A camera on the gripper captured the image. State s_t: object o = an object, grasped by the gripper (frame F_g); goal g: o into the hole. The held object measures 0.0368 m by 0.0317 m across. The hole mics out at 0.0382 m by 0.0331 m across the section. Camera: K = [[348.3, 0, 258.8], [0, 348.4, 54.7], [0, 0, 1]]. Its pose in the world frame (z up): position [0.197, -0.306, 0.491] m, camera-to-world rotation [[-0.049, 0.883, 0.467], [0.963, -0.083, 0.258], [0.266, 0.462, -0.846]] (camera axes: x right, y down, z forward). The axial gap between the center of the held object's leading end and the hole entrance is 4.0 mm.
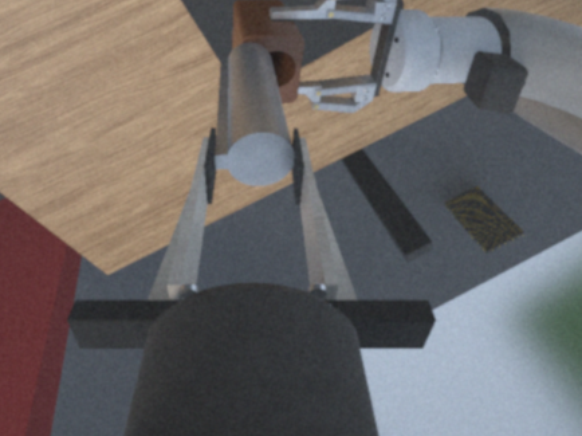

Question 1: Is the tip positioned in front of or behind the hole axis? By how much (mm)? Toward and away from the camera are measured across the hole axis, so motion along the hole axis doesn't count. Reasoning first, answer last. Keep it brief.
Tip at [249, 62], hole at [274, 70]
Gap along the axis ≈ 4.0 mm
Pushed straight in, it lands at [249, 59]
Its miss has a component of 17.3 px toward the viewer
Scale that way ≈ 1.14 px/mm
Offset = 17.3 / 1.14 = 15.2 mm
So: In front, 15.2 mm
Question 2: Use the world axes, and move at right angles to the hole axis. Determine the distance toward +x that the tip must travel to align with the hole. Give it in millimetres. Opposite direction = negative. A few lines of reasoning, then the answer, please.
Move to the right ≈ 16.4 mm, along [-0.30, 0.95, 0.12]
Move away from the viewer ≈ 15.2 mm, along [0.96, 0.29, 0.04]
x: 16.4 × -0.3 + 15.2 × 0.96 = 9.7 mm
So: 9.7
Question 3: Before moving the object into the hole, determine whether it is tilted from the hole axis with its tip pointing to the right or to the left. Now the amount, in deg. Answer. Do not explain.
Right, 3°
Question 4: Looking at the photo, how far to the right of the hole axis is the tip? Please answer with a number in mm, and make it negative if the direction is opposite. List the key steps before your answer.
Tip at [249, 62], hole at [274, 70]
Gap along the axis ≈ 4.0 mm
Pushed straight in, it lands at [249, 59]
Its miss has a component of 21.8 px to the left
Scale that way ≈ 1.33 px/mm
Offset = 21.8 / 1.33 = 16.4 mm
So: -16.4
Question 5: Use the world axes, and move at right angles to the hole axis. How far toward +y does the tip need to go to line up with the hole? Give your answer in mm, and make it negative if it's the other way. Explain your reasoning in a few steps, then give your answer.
Move to the right ≈ 16.4 mm, along [-0.30, 0.95, 0.12]
Move away from the viewer ≈ 15.2 mm, along [0.96, 0.29, 0.04]
y: 16.4 × 0.95 + 15.2 × 0.29 = 20.0 mm
So: 20.0
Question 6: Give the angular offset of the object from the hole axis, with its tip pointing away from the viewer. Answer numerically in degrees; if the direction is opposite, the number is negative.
4
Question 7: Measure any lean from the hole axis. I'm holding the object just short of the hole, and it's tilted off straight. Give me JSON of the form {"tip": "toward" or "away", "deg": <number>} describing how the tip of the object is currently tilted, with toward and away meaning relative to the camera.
{"tip": "away", "deg": 4}
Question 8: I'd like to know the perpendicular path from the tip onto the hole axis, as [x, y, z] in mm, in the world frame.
[9.6, 20.0, 2.6]
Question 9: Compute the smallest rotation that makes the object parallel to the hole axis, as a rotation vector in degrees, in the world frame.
[-4, 3, 0]
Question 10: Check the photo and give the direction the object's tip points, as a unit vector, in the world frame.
[0.06, 0.20, -0.98]
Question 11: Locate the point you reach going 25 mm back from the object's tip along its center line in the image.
[251, 78]
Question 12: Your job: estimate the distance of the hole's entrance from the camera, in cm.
26.7 cm
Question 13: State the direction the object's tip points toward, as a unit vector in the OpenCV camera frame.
[-0.08, -0.42, 0.90]
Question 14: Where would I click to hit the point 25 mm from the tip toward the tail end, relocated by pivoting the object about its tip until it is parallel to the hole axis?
[253, 80]
